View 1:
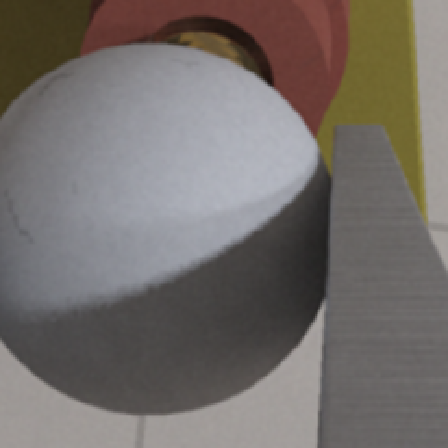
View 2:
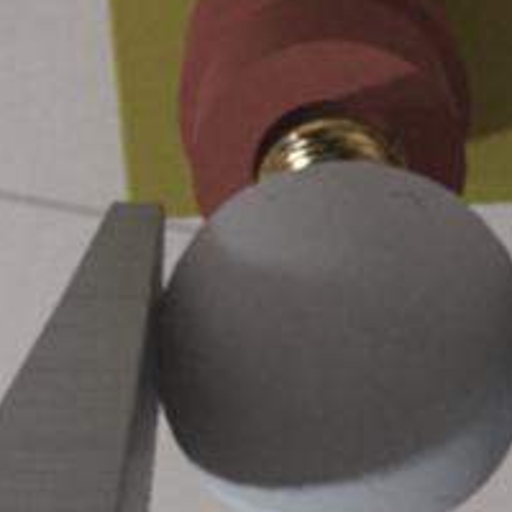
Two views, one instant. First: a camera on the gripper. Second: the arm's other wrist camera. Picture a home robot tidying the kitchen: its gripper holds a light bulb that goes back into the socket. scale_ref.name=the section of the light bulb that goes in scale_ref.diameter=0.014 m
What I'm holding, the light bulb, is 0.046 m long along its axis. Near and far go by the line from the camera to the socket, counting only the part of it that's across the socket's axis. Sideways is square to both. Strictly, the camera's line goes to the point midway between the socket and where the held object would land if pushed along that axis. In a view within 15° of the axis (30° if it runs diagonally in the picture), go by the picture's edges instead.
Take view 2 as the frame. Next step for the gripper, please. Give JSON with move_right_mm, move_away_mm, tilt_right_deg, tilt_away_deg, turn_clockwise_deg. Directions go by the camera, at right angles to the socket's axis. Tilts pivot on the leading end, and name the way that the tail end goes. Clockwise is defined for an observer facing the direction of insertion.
{"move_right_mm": -0.1, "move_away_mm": 0.0, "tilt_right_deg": 0, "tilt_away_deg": 0, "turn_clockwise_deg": 0}
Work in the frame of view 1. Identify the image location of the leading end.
[200, 94]
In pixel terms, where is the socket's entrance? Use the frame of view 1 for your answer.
[204, 84]
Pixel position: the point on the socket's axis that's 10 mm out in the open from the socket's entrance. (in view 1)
[192, 118]
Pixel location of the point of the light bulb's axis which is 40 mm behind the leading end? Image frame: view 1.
[137, 282]
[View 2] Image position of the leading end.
[331, 185]
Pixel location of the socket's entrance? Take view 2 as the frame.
[329, 172]
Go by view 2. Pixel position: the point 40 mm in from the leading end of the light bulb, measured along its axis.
[350, 411]
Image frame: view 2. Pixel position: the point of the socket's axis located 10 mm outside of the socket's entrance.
[333, 217]
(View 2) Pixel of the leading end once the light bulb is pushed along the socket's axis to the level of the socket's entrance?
[330, 172]
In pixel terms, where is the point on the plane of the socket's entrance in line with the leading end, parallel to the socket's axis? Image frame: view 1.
[203, 84]
